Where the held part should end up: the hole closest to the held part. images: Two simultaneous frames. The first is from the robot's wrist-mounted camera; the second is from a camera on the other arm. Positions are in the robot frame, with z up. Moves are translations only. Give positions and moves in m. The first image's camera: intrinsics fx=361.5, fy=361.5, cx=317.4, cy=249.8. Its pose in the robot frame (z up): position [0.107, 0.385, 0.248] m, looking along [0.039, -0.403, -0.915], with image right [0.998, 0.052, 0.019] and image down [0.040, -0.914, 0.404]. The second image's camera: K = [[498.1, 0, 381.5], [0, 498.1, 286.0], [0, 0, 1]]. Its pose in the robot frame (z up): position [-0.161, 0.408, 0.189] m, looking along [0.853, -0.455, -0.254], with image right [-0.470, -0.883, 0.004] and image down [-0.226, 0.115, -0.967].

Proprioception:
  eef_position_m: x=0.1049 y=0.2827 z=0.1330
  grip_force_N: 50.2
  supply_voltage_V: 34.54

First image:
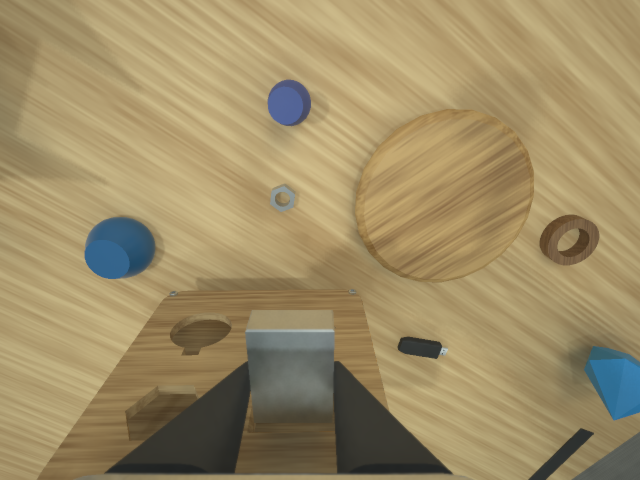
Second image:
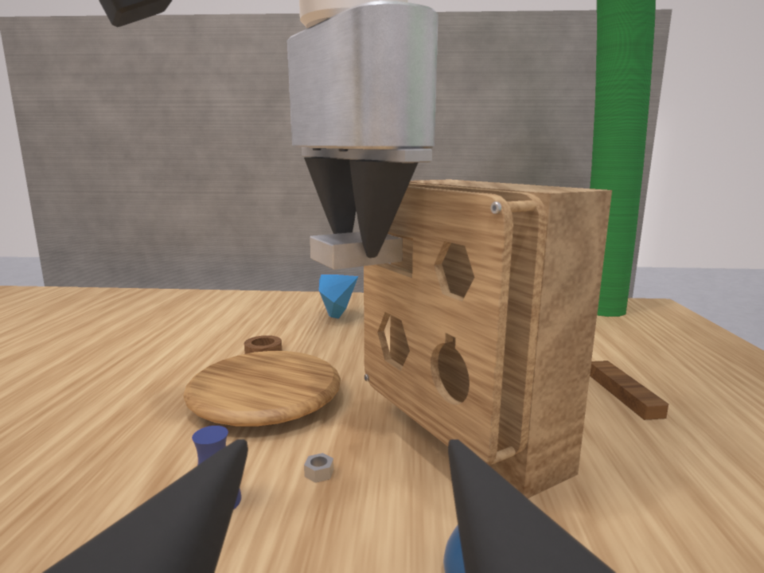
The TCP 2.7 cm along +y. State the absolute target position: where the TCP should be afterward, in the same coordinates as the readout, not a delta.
x=0.1049 y=0.3097 z=0.1330
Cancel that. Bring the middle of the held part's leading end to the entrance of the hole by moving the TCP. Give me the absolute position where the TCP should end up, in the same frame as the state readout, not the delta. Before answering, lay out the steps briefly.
Now at x=0.1049 y=0.2827 z=0.1330
Move by x=0.0021 y=-0.0046 z=-0.0053
x: 0.1049 + 0.0021 = 0.1070
y: 0.2827 - 0.0046 = 0.2781
z: 0.1330 - 0.0053 = 0.1277
=> x=0.1070 y=0.2781 z=0.1277
